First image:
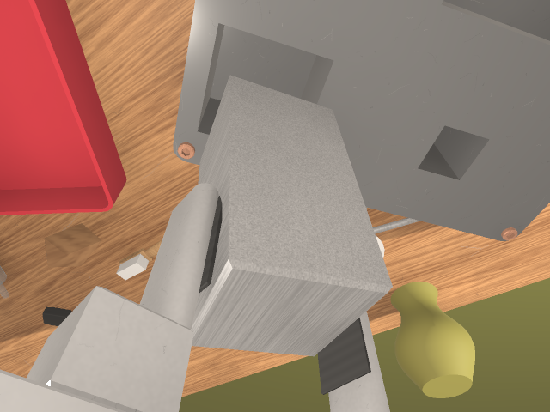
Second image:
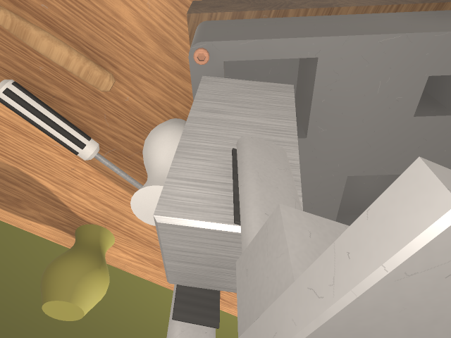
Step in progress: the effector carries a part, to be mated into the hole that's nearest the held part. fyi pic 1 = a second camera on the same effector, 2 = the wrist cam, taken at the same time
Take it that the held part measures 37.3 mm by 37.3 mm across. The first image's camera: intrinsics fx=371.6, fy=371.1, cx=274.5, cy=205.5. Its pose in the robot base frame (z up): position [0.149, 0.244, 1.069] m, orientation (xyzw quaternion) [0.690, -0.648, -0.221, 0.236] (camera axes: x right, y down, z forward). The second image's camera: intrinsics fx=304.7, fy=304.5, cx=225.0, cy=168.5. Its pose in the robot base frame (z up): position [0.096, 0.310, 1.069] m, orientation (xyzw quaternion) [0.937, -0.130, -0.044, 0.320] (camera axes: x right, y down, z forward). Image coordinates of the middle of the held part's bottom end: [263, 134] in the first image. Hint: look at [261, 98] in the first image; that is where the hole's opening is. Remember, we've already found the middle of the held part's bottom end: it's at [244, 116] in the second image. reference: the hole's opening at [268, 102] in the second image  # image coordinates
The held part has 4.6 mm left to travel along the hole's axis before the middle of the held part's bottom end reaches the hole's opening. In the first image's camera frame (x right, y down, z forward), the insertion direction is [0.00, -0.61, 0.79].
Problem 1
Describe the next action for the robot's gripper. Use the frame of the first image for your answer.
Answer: Swing the part's back end 5.3° left and 8.5° towards the camera, pivoting on its leading end. Turn it 5.2° counterclockwise, as seen from its back end. Shift the part 1.4 mm left and 12.0 mm towards the camera. Then guide it straight in.
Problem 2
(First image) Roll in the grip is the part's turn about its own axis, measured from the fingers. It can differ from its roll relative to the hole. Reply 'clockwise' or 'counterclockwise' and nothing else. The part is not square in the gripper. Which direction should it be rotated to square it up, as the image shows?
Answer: clockwise
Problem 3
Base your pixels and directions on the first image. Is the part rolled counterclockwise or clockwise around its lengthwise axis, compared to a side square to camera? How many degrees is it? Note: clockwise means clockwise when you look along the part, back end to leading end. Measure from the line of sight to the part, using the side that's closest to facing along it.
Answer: clockwise, 25.9°
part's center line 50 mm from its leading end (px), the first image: [273, 242]
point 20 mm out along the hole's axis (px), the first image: [259, 122]
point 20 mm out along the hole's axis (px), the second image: [274, 124]
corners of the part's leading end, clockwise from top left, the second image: [205, 77], [290, 85], [276, 149], [205, 141]
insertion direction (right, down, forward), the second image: [0.00, -0.61, 0.79]
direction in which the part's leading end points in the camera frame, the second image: [0.12, -0.70, 0.70]
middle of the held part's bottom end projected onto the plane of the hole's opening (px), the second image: [243, 111]
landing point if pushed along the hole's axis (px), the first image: [263, 129]
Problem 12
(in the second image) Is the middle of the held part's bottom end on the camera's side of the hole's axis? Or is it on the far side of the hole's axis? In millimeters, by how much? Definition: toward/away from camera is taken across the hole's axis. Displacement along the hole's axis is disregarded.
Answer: far side, 1.9 mm
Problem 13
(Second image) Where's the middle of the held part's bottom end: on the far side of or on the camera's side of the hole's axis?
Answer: far side
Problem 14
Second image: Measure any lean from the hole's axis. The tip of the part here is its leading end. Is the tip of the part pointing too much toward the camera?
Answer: Yes
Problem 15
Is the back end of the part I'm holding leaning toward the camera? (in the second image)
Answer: No.
